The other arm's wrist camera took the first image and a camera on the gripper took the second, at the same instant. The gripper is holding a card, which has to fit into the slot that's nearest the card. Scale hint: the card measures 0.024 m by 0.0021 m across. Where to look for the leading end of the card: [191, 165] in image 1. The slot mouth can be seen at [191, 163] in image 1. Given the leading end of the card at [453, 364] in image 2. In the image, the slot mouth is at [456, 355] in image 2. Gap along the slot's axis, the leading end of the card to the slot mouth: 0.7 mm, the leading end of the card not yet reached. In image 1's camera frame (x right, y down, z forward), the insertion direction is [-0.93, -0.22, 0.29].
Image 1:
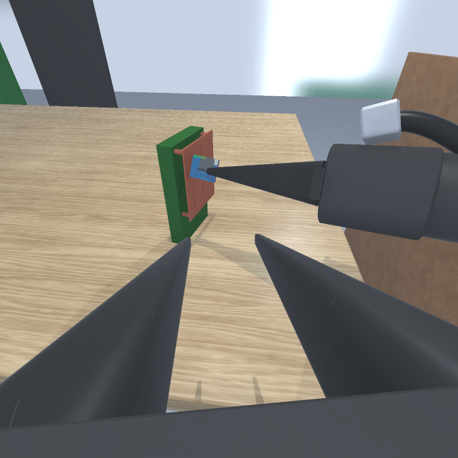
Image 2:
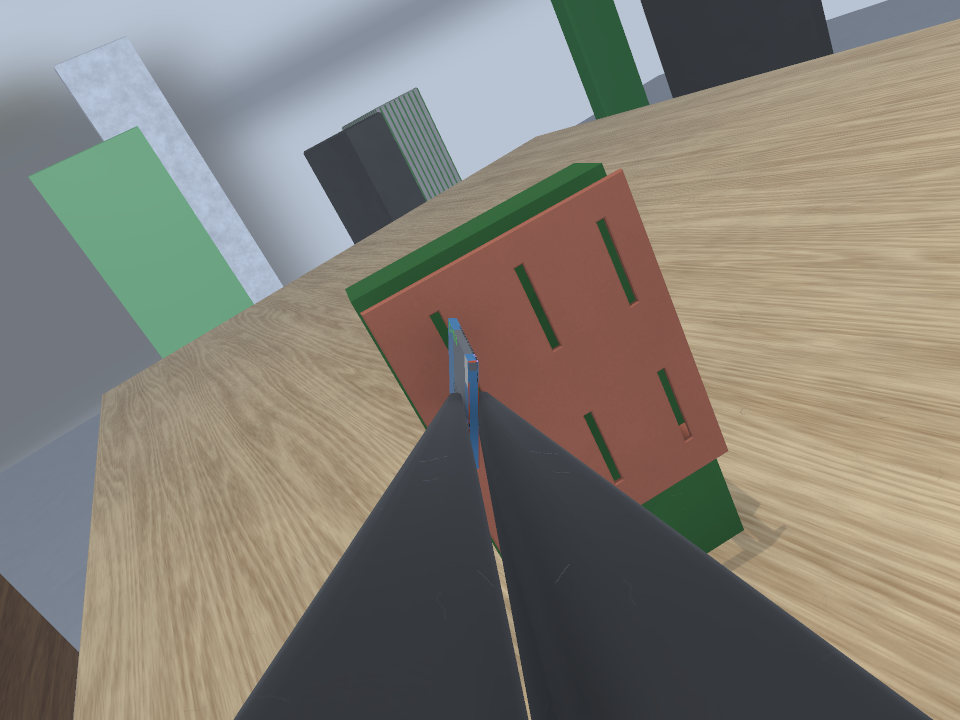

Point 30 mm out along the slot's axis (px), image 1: [216, 168]
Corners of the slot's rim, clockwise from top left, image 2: [429, 316], [438, 311], [482, 392], [473, 397]
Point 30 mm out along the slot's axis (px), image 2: [490, 395]
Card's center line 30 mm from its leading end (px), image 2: [472, 413]
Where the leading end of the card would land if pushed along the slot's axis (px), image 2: [452, 363]
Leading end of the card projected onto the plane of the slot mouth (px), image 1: [191, 165]

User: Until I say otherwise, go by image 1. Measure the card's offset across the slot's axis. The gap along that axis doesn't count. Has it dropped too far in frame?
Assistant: Yes

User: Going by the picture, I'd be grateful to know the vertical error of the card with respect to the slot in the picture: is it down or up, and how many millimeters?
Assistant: Down, 2.0 mm

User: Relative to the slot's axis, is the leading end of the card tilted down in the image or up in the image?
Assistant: Up

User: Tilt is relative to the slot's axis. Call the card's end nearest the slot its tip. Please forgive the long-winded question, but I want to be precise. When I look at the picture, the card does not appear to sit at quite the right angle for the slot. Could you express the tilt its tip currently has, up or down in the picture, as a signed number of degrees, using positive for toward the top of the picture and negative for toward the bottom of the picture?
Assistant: +3°

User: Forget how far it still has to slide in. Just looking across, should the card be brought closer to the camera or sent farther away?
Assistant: farther away

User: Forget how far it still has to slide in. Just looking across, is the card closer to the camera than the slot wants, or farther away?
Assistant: closer

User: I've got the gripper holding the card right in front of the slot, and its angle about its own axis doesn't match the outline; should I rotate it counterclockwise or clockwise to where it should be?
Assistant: Rotate it 25° counterclockwise.

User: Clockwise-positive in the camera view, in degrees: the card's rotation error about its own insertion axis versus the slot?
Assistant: 25°

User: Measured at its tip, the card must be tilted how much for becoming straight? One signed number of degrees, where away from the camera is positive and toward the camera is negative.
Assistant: -6°

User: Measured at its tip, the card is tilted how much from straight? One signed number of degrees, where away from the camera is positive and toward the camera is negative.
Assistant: +6°
